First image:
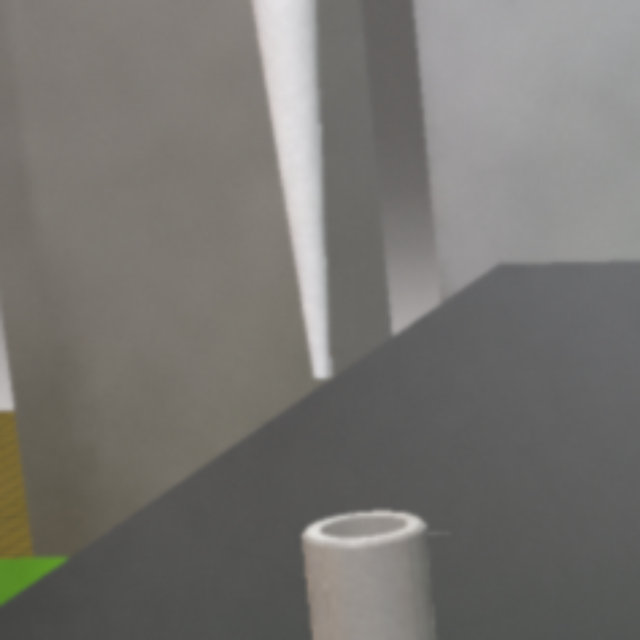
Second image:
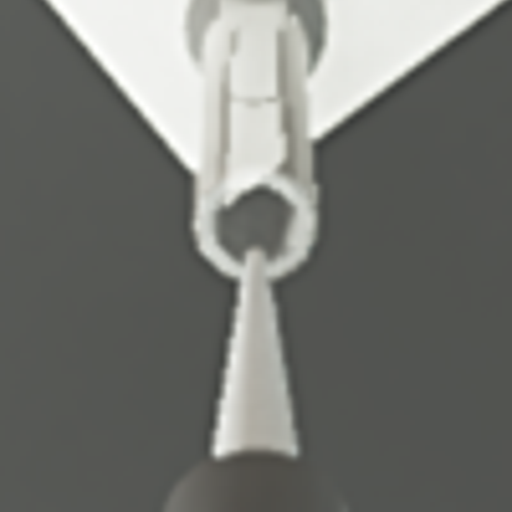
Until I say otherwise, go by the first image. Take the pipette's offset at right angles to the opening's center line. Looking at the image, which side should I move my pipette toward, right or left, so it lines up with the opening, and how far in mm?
Right, 2 mm
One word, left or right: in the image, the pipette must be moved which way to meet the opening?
right
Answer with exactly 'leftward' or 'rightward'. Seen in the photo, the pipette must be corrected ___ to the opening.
rightward
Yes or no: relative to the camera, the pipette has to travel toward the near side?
Yes
